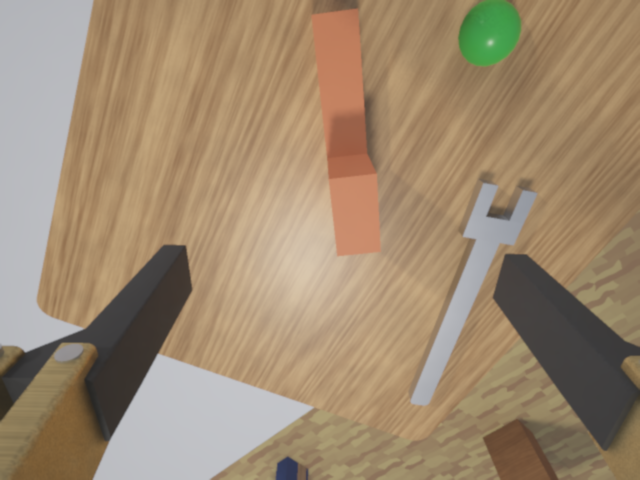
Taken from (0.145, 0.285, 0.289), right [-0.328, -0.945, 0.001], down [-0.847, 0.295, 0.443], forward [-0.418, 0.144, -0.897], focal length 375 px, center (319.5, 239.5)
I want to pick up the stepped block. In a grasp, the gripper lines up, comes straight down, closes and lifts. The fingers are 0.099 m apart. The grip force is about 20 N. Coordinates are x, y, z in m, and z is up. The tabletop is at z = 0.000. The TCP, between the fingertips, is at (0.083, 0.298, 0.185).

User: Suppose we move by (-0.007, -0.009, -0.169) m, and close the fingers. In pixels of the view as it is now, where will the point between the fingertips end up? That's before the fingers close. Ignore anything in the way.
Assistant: (346, 156)

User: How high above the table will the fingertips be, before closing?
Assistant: 0.017 m

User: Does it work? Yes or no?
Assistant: Yes
